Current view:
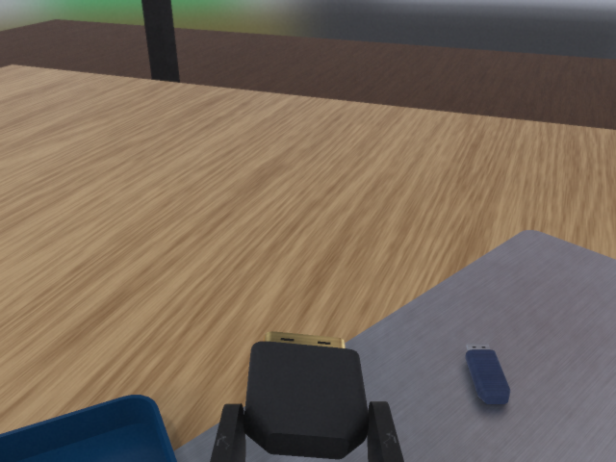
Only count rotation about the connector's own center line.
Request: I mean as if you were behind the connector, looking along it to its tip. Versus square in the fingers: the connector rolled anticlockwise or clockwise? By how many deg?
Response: Clockwise, 8°
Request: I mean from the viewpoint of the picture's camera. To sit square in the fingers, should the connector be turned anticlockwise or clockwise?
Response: Anticlockwise
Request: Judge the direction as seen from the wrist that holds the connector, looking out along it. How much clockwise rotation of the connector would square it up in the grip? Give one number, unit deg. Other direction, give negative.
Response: -8
